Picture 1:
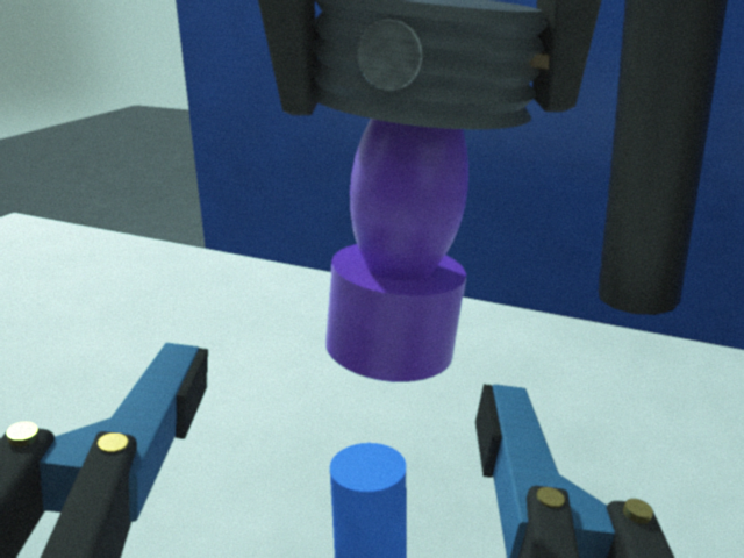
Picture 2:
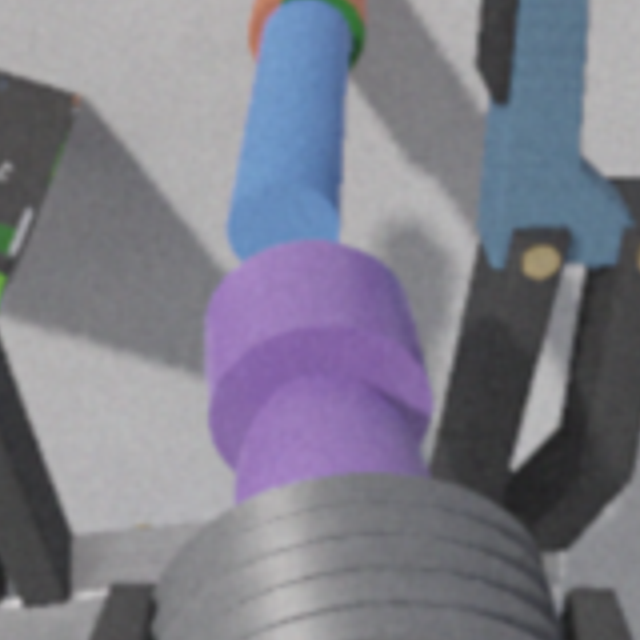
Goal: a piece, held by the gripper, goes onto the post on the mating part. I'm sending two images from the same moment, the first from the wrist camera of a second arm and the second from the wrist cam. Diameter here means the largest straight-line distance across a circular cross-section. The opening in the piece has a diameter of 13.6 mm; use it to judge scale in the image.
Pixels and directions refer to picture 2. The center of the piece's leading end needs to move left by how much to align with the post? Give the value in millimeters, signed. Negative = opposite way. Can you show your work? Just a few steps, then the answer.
Leading end at (308, 325), post at (283, 231)
Gap along the axis ≈ 21.9 mm
Pushed straight on, it lands at (316, 216)
Its miss has a component of 31.8 px right
Scale that way ≈ 8.67 px/mm
Offset = 31.8 / 8.67 = 3.7 mm
So: 3.7
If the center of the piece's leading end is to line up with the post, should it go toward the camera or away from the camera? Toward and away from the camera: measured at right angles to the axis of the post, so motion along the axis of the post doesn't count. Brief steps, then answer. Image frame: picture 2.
Picture 2: leading end at (308, 325), post at (283, 231)
Picture 1: leading end at (388, 349), post at (367, 465)
Let g be the gap along the axis, d the offset away from picture 2's camera, and s the offset to the right in picture 2
s ≈ 3.7 mm
In picture 2 it looks 9.4 mm out along the axis: 0.53 g + 0.85 d - 0.02 s = 9.4
In picture 1 it looks 18.4 mm out along the axis: 0.79 g - 0.61 d - 0.09 s = 18.4
Solving: g = 21.8 mm, d = -2.5 mm
So: Away
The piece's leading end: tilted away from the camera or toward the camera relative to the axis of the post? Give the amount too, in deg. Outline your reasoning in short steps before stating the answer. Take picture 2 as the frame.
Leading end at (308, 325)
30 mm back along its center line: (337, 531)
If it were straight, that would be at (295, 534)
The difference has a component of 4.5 px toward the camera
At about 8.31 px/mm, that's 4.5 / 8.31 = 0.5 mm
Its back end leans asin(0.5 / 30) = 1° that way, so its leading end points away from the camera
So: Away, 1 degree
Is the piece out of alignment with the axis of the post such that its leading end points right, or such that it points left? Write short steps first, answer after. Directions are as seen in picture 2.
Leading end at (308, 325)
30 mm back along its center line: (337, 531)
If it were straight, that would be at (295, 534)
The difference has a component of 42.0 px right
At about 11.87 px/mm, that's 42.0 / 11.87 = 3.5 mm
Its back end leans asin(3.5 / 30) = 7° that way, so its leading end points left
So: Left
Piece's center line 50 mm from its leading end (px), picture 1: (428, 30)
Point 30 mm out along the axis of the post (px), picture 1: (363, 310)
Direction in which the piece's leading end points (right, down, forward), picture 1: [-0.10, 0.91, 0.40]
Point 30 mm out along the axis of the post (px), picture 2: (266, 390)
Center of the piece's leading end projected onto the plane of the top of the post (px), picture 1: (390, 458)
